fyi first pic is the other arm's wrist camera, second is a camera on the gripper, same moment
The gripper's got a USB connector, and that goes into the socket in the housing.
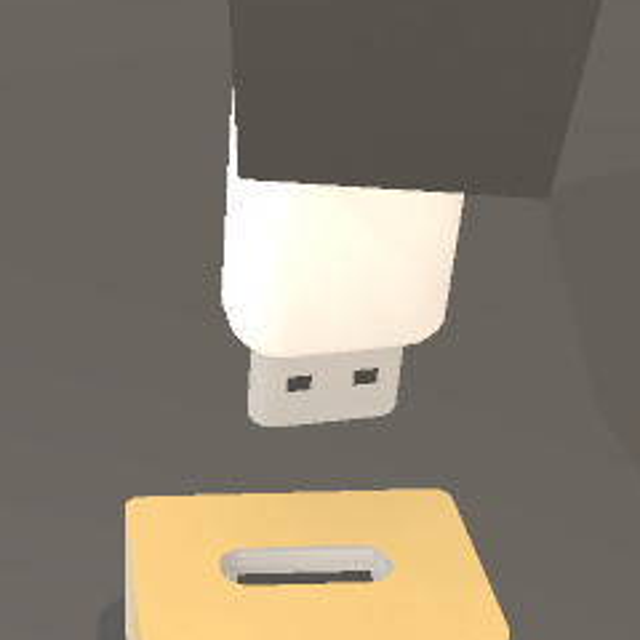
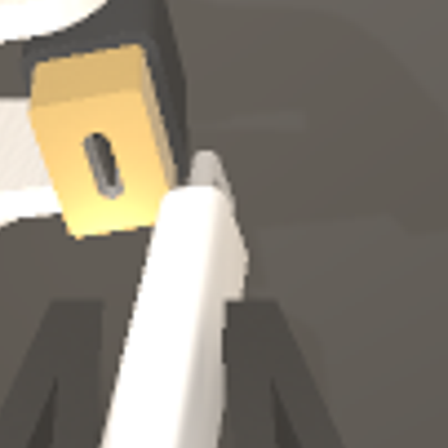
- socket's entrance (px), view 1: (305, 564)
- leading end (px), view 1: (321, 409)
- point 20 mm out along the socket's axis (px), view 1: (329, 206)
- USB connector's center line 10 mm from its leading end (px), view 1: (335, 268)
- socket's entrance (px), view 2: (103, 166)
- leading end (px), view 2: (215, 180)
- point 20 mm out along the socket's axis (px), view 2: (95, 308)
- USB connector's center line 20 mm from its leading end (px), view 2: (185, 327)
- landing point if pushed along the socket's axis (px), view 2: (214, 170)
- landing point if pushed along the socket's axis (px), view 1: (319, 434)
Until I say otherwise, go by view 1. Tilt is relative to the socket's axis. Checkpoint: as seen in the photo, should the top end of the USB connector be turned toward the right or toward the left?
left
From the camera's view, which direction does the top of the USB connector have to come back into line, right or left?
Left
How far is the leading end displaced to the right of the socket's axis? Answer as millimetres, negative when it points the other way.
0.2
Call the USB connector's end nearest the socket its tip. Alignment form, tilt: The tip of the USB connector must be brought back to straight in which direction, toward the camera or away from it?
The tip must be brought back 9° toward the camera.
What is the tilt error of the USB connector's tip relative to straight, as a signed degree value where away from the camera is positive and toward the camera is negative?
+9°
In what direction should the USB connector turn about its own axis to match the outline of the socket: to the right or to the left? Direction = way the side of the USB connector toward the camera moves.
left
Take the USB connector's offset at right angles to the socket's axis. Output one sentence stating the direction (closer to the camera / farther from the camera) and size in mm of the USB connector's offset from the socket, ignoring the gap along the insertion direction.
The USB connector is 11.1 mm farther from the camera.
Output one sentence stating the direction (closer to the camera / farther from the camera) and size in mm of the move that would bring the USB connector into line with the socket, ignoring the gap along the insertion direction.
Move it 11.1 mm closer to the camera.
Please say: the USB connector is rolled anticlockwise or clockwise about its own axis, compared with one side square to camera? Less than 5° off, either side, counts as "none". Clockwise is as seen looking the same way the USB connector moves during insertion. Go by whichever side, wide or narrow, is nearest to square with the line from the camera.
anticlockwise
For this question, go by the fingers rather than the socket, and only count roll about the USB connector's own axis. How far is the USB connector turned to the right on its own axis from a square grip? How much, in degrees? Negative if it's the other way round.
18
